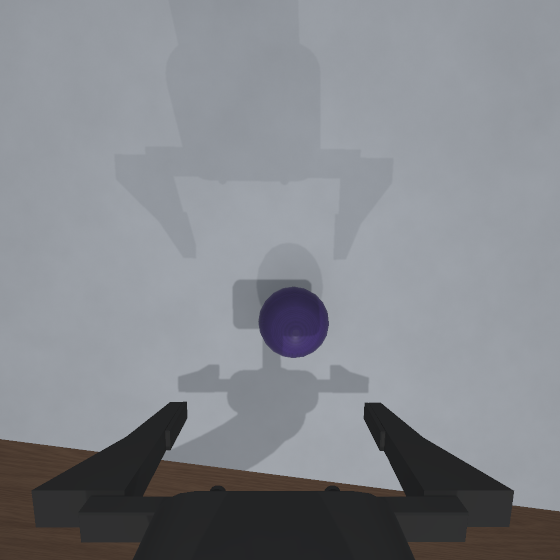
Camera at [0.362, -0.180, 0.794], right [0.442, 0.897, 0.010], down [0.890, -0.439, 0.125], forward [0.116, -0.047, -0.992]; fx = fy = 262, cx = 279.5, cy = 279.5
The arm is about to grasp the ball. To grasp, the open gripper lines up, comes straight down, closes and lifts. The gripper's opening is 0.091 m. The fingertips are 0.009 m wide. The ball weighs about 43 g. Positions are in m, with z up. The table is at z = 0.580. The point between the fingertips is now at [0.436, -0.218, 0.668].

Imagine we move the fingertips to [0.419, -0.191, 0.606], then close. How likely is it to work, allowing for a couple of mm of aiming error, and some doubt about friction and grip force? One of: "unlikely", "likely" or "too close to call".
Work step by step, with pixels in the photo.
Open fingertips: [236, 323] and [359, 324]
Their height above the table: 0.026 m
Way in: clear.
The fingers overlap it by 0.025 m from their tips.
Width at the pads: 0.051 m
Once gripped, the pads press on it about 5° from head-on.
Weight: about 43 g
Center of mass: [293, 321], 0.001 m horizontally from the middle of where it's gripped
The pads can hold that.
Answer: likely

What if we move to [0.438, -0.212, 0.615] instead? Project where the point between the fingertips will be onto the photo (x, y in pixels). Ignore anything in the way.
[283, 362]

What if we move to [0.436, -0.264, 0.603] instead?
[222, 383]

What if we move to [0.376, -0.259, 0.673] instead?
[142, 346]

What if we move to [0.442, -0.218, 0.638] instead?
[280, 387]
